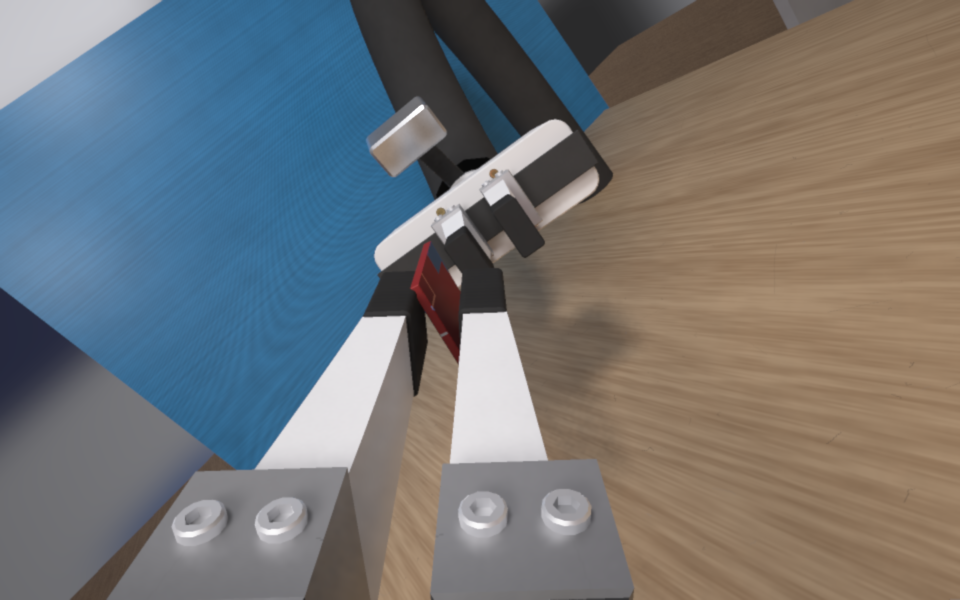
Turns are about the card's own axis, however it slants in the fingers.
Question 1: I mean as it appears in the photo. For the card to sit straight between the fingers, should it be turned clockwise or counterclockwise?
clockwise
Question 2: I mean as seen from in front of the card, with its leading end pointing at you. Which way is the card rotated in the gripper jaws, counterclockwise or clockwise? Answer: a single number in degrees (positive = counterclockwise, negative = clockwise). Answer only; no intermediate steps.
-26
